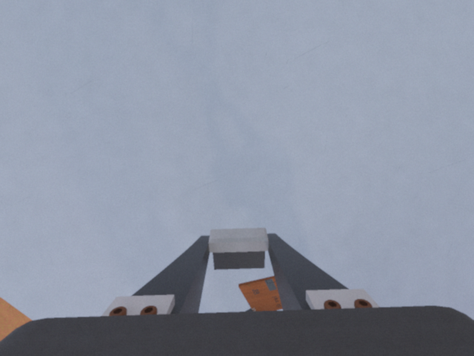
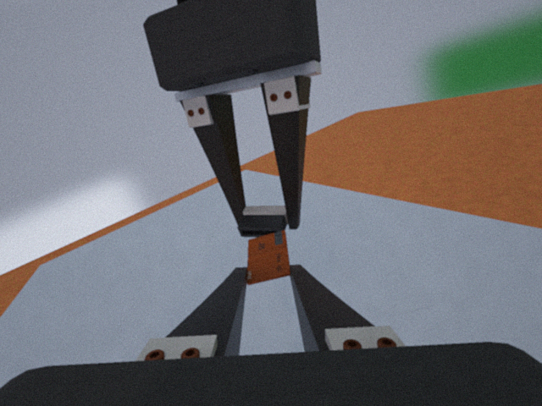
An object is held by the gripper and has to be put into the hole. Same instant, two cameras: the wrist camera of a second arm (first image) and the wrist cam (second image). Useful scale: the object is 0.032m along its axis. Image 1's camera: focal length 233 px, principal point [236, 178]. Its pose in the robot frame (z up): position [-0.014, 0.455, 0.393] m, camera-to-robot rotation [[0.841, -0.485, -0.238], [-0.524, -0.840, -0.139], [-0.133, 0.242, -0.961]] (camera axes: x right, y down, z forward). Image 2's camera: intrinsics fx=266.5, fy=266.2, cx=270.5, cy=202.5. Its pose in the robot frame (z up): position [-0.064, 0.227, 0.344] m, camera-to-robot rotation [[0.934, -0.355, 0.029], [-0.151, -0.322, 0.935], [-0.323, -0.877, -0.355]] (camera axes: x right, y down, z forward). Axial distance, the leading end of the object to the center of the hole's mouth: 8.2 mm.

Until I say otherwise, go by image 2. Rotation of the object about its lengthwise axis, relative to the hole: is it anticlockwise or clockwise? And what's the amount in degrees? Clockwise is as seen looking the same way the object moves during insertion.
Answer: 3° anticlockwise

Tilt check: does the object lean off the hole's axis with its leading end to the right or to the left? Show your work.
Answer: Leading end at [266, 235]
30 mm back along its center line: [268, 276]
If it were straight, that would be at [249, 275]
The difference has a component of 17.6 px to the right
At about 1.87 px/mm, that's 17.6 / 1.87 = 9.4 mm
Its rear end leans asin(9.4 / 30) = 18° that way, so its leading end points to the left
=> Left

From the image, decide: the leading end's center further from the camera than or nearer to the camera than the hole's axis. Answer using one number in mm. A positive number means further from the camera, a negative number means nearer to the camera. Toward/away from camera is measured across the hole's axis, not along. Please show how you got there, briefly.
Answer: Image 2: leading end at [266, 235], hole at [258, 233]
Image 1: leading end at [256, 280], hole at [239, 264]
Let g be the gap along the axis, d the offset away from image 2's camera, and s the offset to the right in image 2
s ≈ 5.3 mm
In image 2 it looks -0.7 mm out along the axis: 0.77 g + 0.64 d - 0.01 s = -0.7
In image 1 it looks 10.1 mm out along the axis: 0.71 g - 0.59 d - 0.39 s = 10.1
Solving: g = 8.1 mm, d = -10.8 mm
=> -10.8

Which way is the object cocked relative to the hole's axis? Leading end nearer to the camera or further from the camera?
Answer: Further

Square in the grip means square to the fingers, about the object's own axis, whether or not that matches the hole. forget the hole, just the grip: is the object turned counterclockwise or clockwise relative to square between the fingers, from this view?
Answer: counterclockwise

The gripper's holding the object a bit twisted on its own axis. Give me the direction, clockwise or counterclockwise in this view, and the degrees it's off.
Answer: Counterclockwise, 17°
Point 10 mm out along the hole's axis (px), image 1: [239, 275]
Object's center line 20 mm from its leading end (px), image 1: [266, 299]
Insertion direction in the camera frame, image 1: [-0.03, -0.91, -0.42]
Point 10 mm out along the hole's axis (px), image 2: [253, 244]
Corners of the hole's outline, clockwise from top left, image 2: [241, 230], [276, 231], [277, 236], [242, 235]
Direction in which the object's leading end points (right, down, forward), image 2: [-0.04, -0.63, 0.78]
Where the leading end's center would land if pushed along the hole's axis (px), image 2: [270, 226]
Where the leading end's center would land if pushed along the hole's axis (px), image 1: [256, 271]

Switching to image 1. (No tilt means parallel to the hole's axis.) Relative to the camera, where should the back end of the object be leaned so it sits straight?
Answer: Toward the camera

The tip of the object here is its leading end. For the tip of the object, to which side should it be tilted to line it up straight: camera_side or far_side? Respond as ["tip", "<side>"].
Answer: ["tip", "far_side"]
